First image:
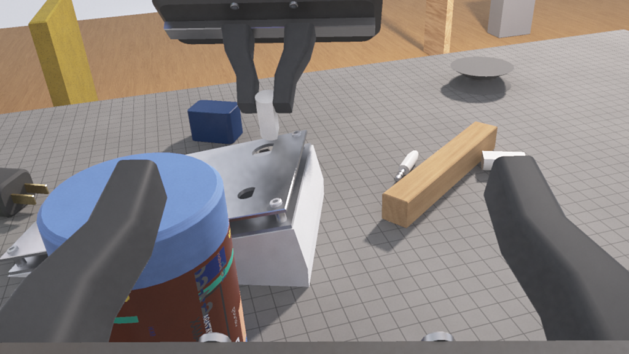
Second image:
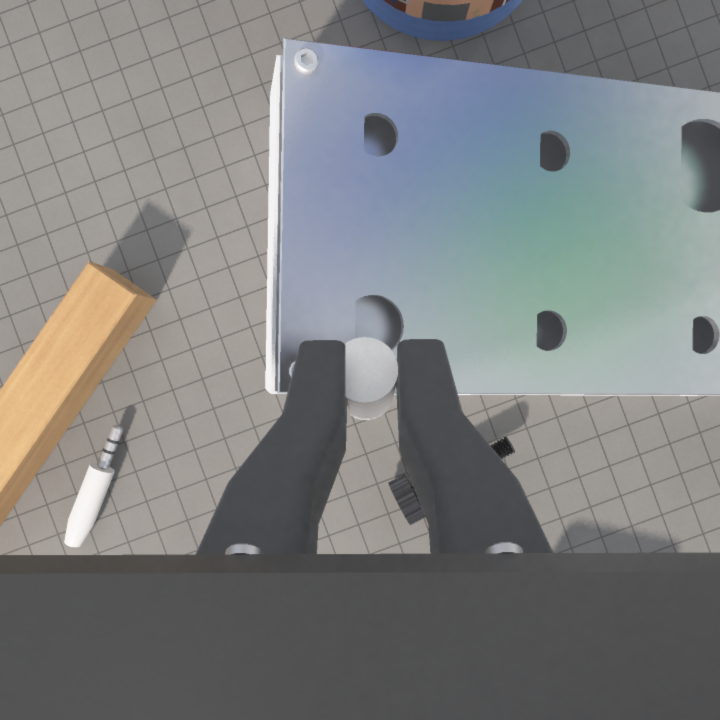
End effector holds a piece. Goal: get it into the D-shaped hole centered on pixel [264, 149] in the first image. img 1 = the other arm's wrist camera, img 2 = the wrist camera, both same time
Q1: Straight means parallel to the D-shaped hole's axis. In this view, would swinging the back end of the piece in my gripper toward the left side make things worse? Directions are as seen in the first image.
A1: No

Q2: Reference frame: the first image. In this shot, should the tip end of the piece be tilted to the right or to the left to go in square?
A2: It should be tilted to the right.

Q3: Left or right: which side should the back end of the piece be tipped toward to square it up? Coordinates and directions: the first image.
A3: Left

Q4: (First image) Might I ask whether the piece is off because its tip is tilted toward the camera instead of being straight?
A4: No

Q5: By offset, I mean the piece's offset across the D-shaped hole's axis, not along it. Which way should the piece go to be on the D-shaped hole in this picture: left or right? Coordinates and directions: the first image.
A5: left

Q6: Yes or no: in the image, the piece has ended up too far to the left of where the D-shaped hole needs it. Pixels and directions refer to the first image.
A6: No

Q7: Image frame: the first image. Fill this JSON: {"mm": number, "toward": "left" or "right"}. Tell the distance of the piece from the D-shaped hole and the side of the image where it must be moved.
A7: {"mm": 7, "toward": "left"}

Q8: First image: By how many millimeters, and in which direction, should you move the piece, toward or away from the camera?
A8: 15 mm toward the camera
